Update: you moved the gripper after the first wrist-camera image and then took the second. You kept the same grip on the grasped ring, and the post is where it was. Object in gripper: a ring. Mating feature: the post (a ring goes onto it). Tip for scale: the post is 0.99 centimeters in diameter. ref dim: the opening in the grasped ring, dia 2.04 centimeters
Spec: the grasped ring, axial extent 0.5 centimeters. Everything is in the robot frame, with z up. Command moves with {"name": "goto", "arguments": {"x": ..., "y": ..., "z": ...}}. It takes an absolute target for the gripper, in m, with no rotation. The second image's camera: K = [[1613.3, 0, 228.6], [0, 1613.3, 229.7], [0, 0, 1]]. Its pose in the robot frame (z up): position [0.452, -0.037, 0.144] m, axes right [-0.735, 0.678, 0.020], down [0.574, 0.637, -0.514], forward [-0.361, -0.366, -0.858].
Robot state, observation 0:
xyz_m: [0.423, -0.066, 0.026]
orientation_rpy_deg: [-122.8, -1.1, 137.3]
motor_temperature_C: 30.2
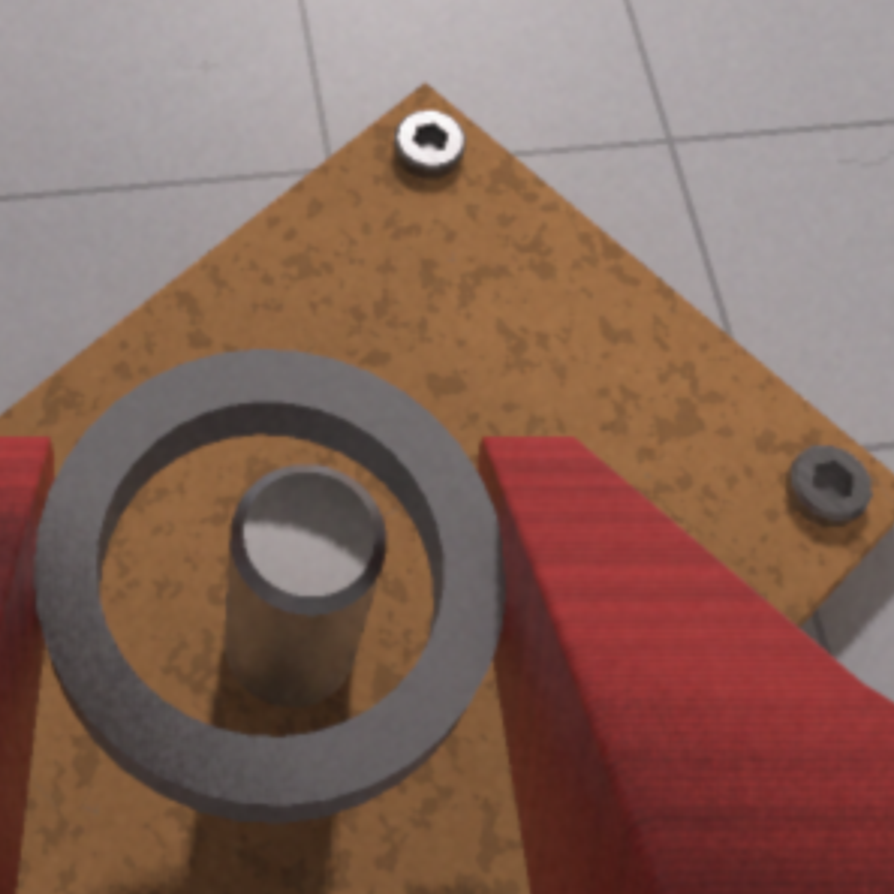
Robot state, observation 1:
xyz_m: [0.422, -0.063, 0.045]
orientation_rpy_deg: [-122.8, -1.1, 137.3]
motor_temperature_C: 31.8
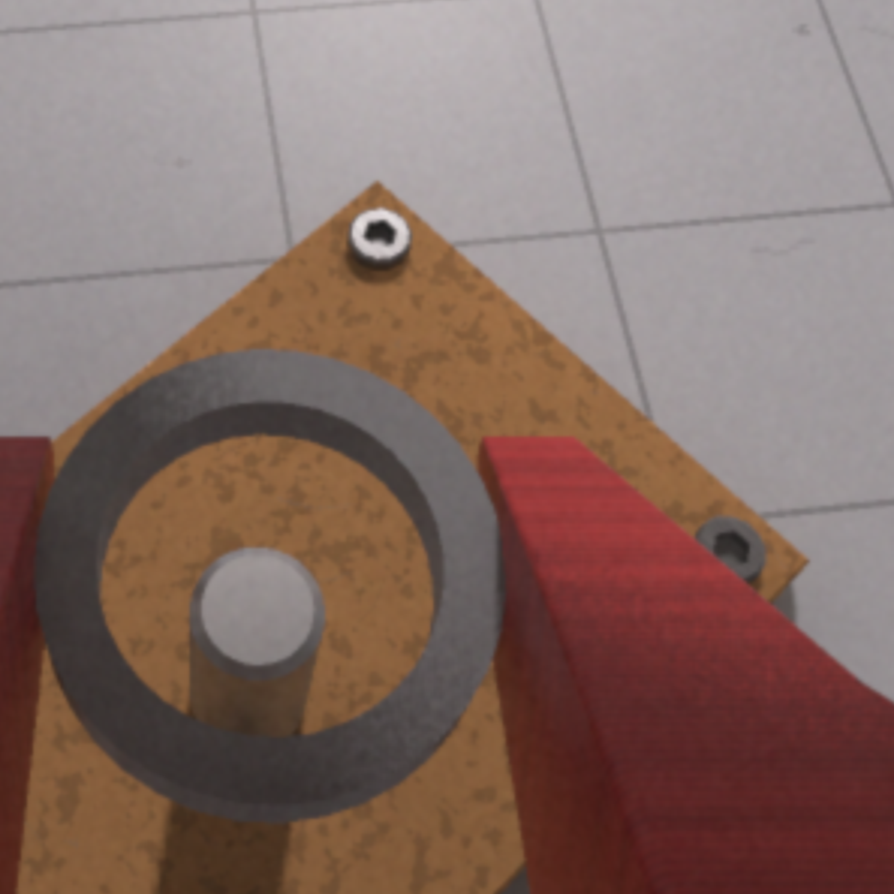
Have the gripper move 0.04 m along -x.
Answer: {"name": "goto", "arguments": {"x": 0.382, "y": -0.063, "z": 0.045}}
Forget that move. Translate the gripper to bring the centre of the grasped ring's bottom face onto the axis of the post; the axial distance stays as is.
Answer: {"name": "goto", "arguments": {"x": 0.419, "y": -0.066, "z": 0.045}}
